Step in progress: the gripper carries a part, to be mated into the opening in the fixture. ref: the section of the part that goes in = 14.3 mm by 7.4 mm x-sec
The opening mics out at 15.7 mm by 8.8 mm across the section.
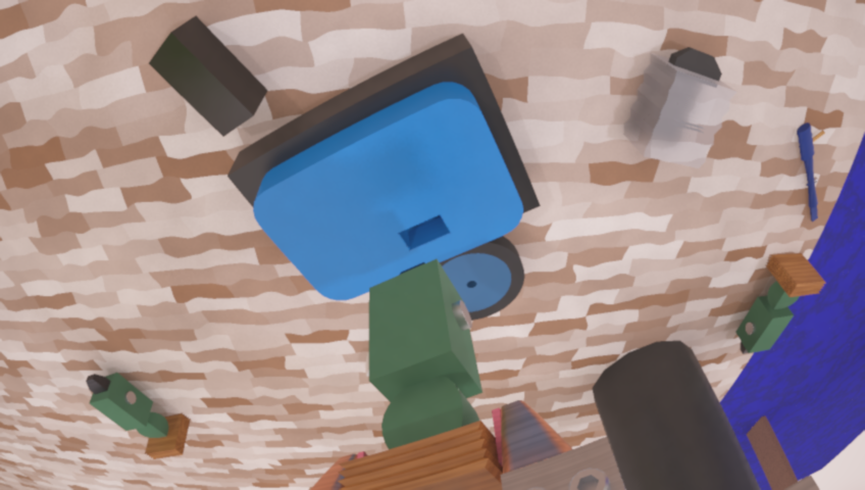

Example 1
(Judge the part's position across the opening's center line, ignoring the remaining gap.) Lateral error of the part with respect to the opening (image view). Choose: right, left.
Left
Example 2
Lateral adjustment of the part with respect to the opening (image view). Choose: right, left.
Right
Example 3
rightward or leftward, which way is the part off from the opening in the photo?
leftward
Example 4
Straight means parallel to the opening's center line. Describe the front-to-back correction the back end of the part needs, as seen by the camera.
Leaning away from the camera
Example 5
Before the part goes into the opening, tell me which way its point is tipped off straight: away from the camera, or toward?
Away
